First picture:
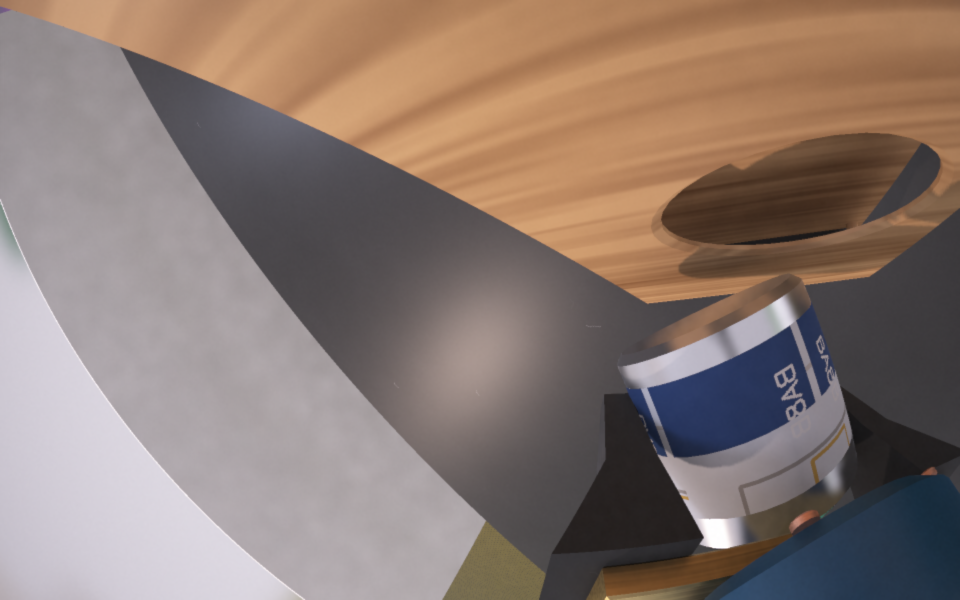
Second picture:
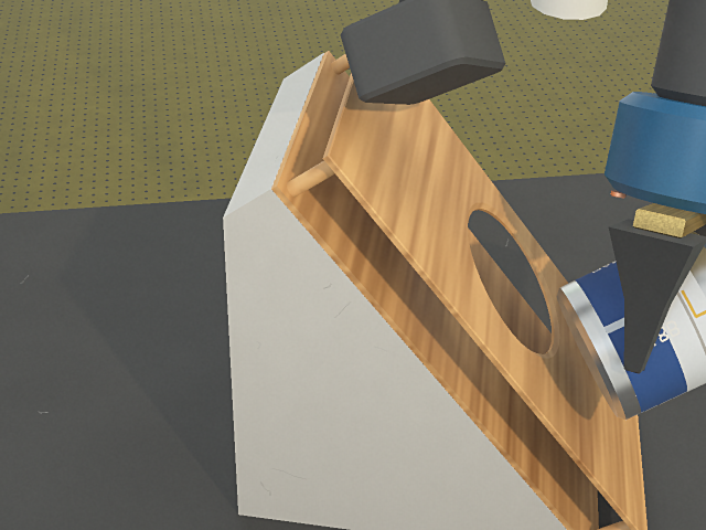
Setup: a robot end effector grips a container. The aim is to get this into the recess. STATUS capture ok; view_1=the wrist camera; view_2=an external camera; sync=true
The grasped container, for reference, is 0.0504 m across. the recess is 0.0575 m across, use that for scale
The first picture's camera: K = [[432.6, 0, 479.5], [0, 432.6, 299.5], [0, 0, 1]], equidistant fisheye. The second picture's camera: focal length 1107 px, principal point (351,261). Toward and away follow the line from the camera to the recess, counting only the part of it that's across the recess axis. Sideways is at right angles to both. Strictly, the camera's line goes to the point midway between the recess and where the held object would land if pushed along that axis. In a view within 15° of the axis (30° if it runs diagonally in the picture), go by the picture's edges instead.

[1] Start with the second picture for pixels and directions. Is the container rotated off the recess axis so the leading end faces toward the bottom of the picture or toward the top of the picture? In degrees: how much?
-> 1° down
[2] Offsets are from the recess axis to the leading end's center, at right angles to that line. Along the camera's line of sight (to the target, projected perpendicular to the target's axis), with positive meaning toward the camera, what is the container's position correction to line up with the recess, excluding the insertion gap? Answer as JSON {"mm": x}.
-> {"mm": -5.3}
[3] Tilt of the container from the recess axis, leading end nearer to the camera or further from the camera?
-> nearer
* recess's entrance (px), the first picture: (806,213)
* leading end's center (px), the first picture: (706,314)
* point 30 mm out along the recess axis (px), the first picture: (826,379)
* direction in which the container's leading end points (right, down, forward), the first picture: [-0.39, -0.91, 0.16]
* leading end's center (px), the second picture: (586,355)
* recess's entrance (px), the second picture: (514,279)
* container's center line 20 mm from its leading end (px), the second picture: (639,330)
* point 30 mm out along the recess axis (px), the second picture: (588,243)
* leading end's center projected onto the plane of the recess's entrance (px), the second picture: (552,370)
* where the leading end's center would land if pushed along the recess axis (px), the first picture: (700,259)
